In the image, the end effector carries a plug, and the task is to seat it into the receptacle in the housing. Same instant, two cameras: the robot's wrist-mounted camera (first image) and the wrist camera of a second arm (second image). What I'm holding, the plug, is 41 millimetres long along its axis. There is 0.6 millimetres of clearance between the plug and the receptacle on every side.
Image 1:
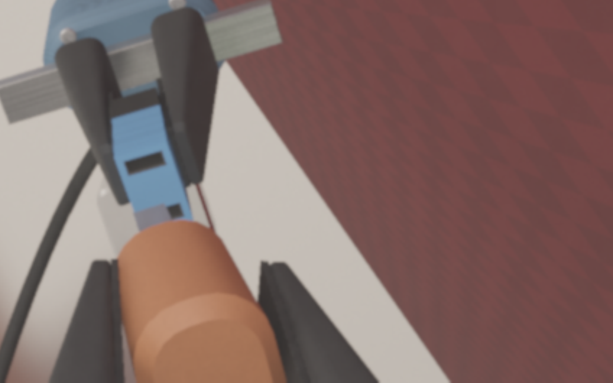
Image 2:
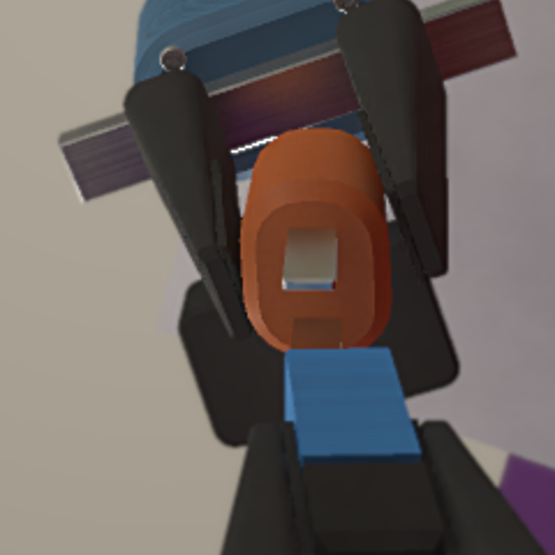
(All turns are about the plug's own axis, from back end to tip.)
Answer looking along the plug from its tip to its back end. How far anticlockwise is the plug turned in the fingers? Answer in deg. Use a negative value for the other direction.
-16

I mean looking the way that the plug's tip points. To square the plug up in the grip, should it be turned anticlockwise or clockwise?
clockwise

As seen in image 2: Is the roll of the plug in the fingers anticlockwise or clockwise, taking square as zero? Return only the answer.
clockwise
